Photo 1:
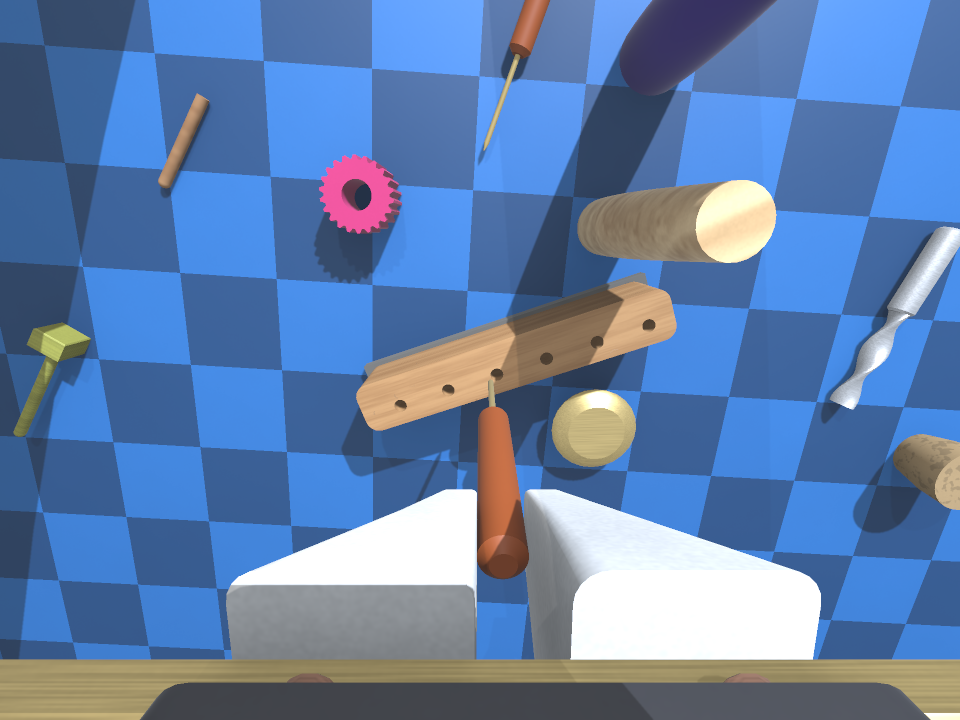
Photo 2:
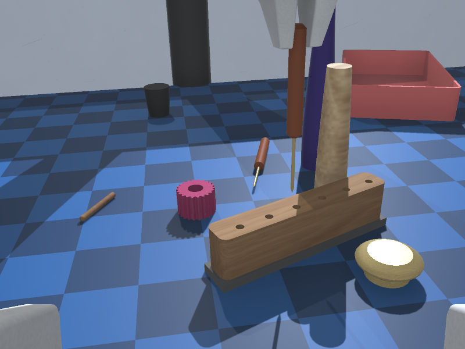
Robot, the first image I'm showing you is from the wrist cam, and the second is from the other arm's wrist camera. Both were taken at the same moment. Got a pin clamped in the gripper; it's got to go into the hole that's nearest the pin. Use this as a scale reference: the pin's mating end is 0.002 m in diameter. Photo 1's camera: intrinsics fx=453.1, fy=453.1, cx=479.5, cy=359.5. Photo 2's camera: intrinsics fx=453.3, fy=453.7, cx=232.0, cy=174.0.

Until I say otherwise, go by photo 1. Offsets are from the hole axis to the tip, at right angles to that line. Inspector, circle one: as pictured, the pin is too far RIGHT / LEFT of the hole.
Left

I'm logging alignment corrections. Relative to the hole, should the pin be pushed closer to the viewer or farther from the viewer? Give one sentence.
It should be pushed farther from the viewer.

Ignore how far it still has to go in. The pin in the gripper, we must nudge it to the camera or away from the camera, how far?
Away from the camera, 1.4 mm.

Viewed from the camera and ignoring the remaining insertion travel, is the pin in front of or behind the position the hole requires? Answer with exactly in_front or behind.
in_front
